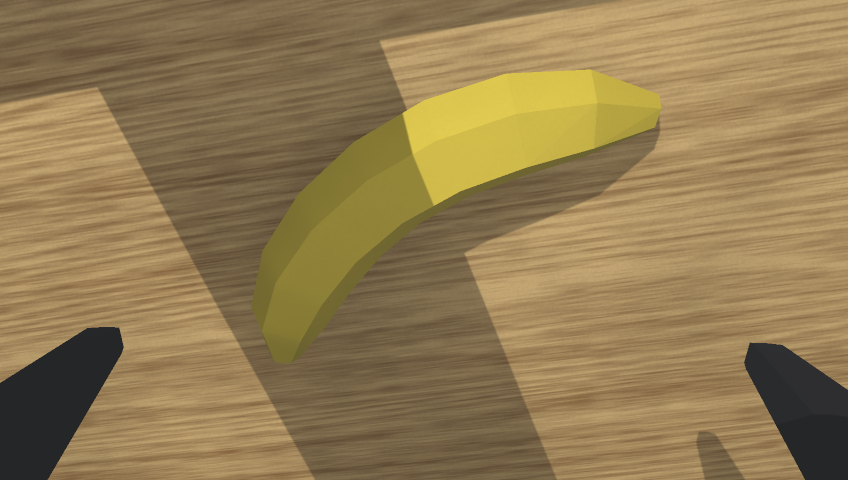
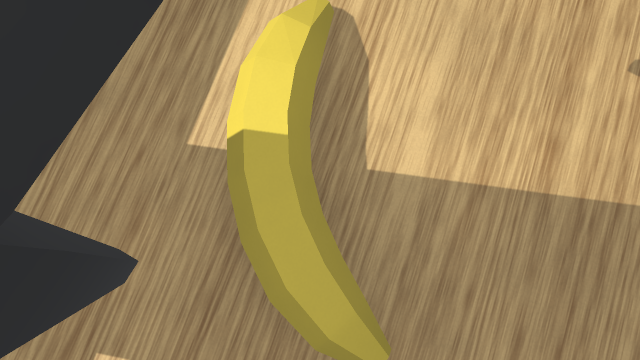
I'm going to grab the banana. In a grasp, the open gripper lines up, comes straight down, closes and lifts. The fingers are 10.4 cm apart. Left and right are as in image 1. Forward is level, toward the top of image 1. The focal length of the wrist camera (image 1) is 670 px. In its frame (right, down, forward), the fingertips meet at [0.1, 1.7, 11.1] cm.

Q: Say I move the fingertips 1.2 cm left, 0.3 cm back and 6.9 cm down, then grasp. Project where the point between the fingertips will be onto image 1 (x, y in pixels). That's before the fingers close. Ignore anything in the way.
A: [390, 195]

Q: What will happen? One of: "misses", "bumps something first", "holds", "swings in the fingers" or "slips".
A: slips
